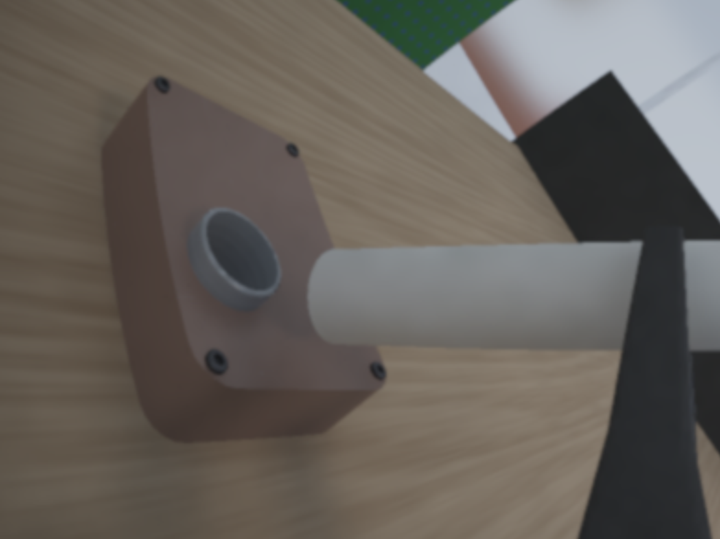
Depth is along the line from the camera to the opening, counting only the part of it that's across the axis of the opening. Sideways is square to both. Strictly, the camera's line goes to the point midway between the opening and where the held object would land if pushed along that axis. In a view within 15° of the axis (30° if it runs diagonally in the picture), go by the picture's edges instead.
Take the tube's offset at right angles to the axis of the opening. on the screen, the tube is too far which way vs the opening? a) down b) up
a
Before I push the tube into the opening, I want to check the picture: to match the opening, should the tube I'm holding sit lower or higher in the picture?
higher
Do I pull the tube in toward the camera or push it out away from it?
Pull it in toward the camera, 3.8 mm.
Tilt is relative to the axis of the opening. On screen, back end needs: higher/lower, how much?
Higher, 31°
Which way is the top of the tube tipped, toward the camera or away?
toward
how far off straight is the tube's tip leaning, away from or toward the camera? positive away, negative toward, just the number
+16°
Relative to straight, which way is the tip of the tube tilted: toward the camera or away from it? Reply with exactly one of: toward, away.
away
